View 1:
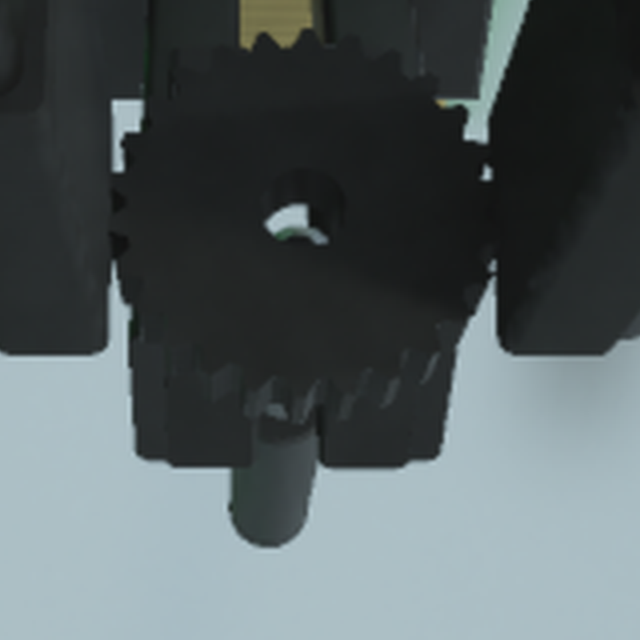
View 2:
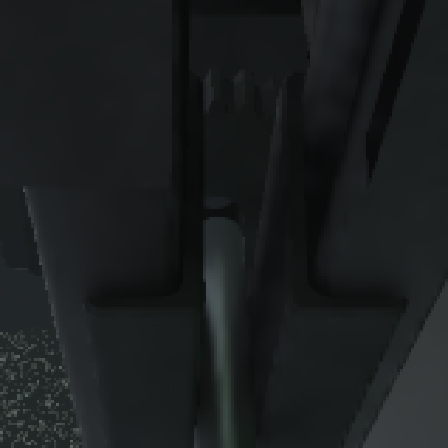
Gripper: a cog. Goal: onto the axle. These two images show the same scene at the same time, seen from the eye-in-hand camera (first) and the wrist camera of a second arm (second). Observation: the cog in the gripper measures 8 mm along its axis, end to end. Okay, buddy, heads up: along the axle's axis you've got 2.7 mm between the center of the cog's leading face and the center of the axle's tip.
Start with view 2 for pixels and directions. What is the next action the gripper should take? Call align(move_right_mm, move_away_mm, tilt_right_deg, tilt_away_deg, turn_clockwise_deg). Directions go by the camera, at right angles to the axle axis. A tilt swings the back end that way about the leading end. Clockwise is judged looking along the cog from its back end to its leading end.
align(0.0, -0.1, 0, 0, 0)
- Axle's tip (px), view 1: (298, 253)
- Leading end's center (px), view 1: (300, 243)
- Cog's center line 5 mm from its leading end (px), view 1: (302, 220)
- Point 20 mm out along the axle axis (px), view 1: (309, 158)
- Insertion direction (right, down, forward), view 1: [0.02, 0.27, 0.96]
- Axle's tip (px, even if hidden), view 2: (217, 232)
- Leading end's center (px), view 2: (216, 220)
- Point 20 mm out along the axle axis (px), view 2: (213, 146)
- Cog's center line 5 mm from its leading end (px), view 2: (215, 198)
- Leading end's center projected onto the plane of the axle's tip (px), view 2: (217, 233)
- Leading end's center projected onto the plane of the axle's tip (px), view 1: (298, 254)
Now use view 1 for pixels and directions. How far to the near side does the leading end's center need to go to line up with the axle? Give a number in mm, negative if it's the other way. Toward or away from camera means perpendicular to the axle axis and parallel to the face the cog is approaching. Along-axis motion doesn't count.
-0.1
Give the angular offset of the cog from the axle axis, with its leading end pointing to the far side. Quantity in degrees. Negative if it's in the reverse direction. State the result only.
0
